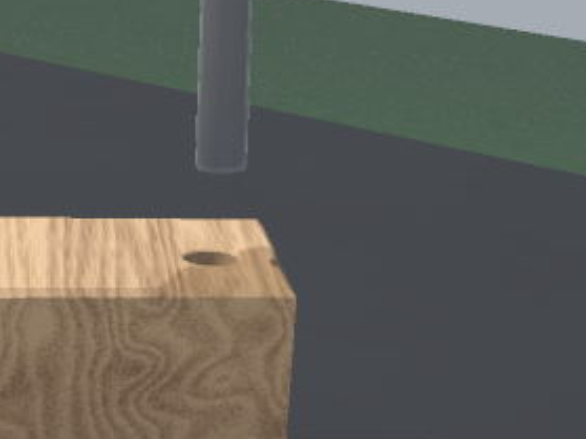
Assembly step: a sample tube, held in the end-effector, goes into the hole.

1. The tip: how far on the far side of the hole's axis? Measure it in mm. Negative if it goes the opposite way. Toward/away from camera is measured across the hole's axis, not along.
-2.2
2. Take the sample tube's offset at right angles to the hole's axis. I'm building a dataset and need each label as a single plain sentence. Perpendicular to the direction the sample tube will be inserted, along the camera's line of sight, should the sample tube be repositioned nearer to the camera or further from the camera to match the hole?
It should be repositioned further from the camera.
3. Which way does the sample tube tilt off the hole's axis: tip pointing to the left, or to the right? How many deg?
2.3 degrees right
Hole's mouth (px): (211, 257)
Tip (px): (221, 168)
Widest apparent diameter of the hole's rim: 57 px
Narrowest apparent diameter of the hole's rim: 15 px
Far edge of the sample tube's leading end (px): (221, 164)
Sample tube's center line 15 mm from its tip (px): (223, 85)
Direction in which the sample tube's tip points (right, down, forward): [-0.03, 1.00, 0.00]
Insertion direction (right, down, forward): [-0.07, 1.00, 0.02]
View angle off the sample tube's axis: 78.5 degrees
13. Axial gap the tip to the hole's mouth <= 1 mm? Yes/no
No
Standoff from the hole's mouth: 16.8 mm
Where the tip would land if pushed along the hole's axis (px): (214, 260)
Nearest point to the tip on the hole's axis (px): (218, 165)
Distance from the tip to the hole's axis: 2.3 mm
